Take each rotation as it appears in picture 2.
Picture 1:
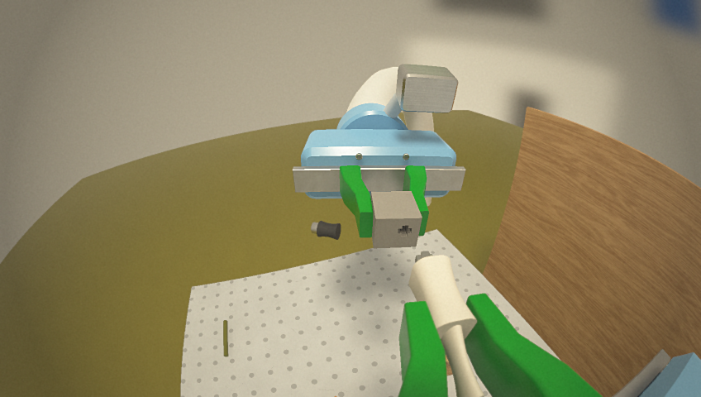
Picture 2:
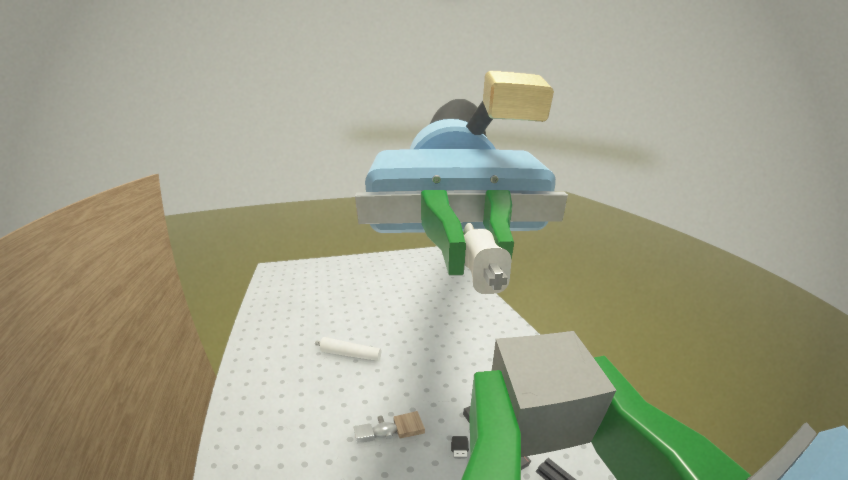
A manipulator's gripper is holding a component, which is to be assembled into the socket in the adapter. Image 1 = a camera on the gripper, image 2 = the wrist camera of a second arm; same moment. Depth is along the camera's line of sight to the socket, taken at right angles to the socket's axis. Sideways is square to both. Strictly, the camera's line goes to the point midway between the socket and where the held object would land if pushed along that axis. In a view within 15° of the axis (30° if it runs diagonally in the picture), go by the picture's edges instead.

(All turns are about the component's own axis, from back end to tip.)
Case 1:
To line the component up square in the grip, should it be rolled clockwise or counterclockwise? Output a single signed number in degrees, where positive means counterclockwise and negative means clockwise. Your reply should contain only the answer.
0.0

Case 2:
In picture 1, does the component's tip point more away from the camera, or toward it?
Away

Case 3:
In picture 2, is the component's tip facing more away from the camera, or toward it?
Toward
